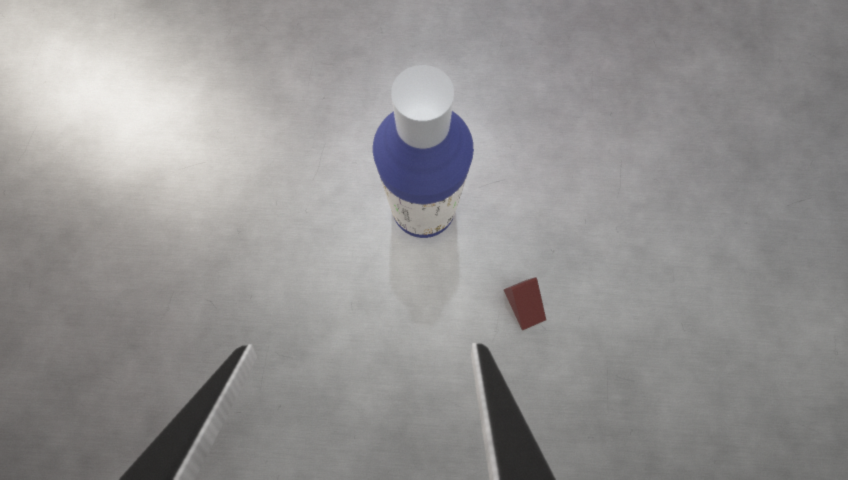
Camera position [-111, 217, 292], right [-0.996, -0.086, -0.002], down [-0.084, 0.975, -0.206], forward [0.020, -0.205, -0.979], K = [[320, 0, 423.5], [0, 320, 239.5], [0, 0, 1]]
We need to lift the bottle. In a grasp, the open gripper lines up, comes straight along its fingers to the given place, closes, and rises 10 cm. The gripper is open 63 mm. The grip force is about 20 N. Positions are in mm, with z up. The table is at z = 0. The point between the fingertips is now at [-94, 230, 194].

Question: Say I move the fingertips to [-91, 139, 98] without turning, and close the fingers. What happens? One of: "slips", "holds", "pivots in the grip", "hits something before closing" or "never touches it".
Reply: hits something before closing

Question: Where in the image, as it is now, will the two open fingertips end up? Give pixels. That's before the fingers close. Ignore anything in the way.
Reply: [355, 181] and [453, 181]

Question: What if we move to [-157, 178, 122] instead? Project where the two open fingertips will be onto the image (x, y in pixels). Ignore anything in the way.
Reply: [456, 241] and [572, 240]

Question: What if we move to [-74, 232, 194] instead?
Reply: [186, 351] and [403, 349]

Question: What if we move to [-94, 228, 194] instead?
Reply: [256, 342] and [471, 341]

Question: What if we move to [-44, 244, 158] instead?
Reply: [171, 363] and [330, 362]
